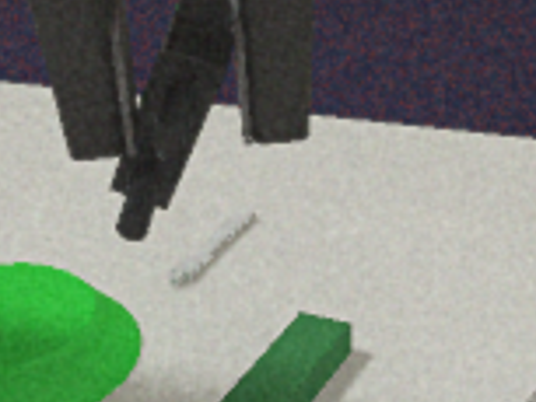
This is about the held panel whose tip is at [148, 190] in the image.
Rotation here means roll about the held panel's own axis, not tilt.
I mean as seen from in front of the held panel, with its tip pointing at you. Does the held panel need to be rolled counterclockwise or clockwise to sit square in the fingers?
Counterclockwise
